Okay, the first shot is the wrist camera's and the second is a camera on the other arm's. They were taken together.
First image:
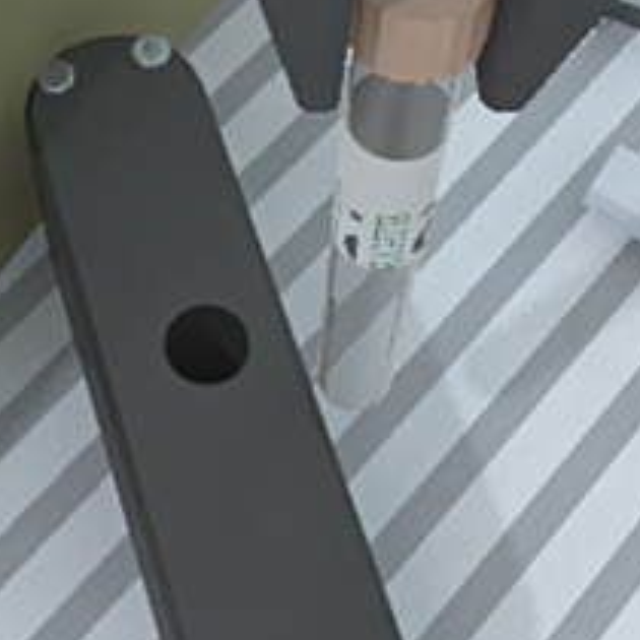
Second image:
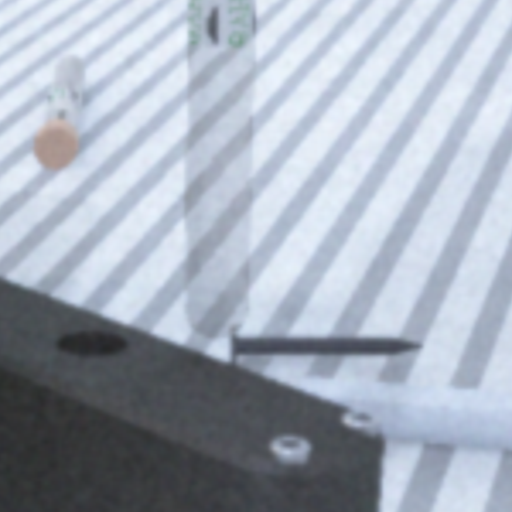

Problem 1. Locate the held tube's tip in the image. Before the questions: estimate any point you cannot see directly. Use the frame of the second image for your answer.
(216, 336)
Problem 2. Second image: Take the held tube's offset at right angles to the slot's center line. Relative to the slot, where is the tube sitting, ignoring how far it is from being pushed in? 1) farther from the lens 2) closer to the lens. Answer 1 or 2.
1
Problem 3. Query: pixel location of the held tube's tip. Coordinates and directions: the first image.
(352, 385)
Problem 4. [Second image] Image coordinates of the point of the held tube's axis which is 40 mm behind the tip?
(220, 59)
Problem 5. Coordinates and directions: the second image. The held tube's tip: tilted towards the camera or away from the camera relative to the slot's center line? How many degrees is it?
Away, 0.6°
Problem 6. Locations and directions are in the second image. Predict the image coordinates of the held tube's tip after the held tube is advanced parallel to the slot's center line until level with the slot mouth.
(216, 337)
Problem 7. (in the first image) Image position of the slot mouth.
(206, 344)
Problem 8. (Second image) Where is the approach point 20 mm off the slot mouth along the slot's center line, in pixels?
(93, 208)
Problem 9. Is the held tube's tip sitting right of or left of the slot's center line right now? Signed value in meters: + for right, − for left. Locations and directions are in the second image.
0.017
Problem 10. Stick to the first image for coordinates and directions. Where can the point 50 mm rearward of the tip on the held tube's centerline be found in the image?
(385, 191)
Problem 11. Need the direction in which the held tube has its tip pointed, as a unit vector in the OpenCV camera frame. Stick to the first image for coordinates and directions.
[0.03, 0.49, 0.87]
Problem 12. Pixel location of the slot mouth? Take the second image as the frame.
(91, 343)
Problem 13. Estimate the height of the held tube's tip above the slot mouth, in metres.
0.000 m
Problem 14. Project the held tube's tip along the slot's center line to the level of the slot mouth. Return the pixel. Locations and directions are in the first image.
(351, 385)
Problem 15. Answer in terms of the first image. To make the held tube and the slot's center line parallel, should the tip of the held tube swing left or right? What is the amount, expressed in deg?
Left, 1.4°
